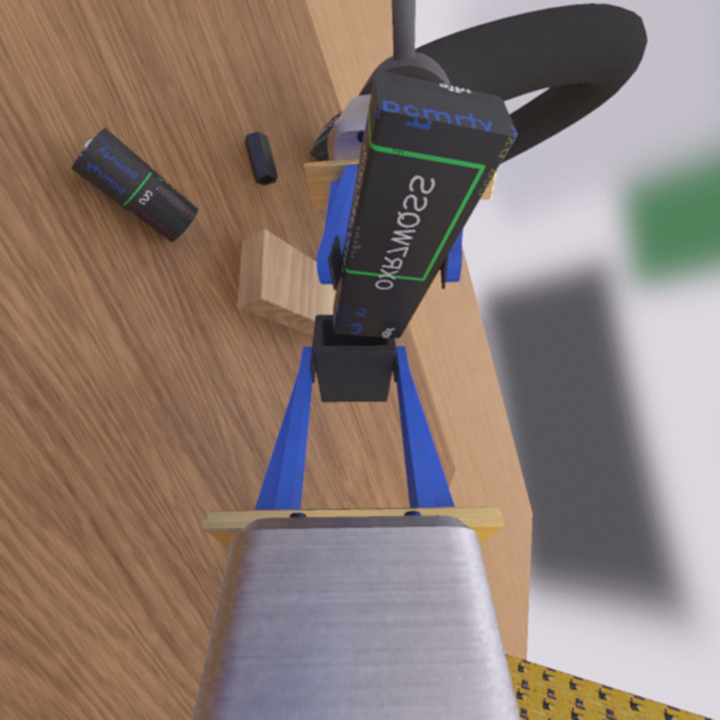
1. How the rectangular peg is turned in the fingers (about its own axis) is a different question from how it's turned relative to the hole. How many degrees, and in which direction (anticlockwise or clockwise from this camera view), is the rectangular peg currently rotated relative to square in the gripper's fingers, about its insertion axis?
7°, anticlockwise
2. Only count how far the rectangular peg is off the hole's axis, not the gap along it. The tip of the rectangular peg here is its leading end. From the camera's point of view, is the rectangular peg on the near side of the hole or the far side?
The near side.
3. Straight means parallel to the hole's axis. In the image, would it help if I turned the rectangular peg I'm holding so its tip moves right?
Yes
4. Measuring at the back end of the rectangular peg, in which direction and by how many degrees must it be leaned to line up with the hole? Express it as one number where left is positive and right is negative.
+10°
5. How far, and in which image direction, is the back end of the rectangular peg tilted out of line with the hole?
10° to the right
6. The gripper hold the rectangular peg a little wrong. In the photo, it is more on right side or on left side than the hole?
Right side
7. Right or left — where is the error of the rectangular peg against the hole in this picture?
Right
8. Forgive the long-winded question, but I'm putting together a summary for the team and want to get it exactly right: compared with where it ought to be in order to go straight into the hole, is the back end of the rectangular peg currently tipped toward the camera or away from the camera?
Toward
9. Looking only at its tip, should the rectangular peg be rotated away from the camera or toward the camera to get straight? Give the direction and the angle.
Toward the camera, 9°
